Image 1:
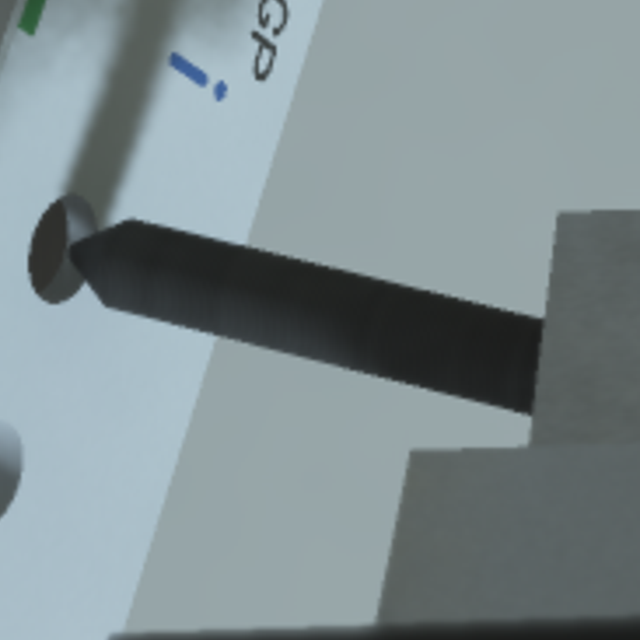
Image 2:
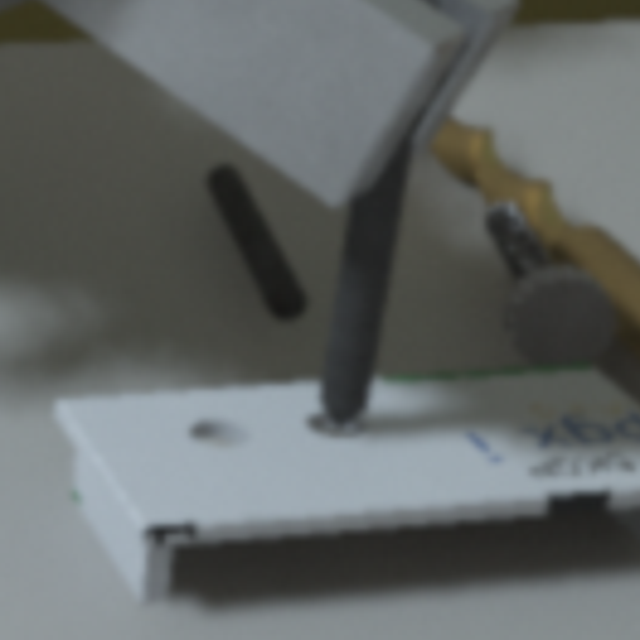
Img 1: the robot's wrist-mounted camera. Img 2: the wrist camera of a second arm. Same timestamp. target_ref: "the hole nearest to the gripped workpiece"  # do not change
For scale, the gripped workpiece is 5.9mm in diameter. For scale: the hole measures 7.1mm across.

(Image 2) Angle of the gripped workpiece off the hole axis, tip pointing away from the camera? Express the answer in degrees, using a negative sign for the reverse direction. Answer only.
7

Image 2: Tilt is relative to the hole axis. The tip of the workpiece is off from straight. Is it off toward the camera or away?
away

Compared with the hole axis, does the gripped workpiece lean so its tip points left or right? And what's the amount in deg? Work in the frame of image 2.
2° left
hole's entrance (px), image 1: (63, 249)
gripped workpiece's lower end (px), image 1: (72, 251)
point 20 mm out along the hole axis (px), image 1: (334, 300)
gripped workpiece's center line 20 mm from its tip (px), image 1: (355, 321)
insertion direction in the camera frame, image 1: [-0.93, -0.13, 0.34]
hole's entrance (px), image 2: (336, 424)
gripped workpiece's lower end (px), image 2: (339, 425)
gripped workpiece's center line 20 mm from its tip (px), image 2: (363, 282)
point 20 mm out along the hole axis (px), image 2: (356, 272)
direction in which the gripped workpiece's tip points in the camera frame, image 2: [-0.01, 0.85, 0.53]
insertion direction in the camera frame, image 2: [-0.02, 0.91, 0.42]
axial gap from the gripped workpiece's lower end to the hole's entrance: 0.2 mm
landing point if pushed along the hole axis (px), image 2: (339, 427)
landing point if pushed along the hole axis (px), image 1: (70, 250)

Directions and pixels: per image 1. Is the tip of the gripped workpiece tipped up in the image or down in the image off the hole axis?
up

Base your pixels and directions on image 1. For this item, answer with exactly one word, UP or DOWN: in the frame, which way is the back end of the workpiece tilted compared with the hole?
DOWN
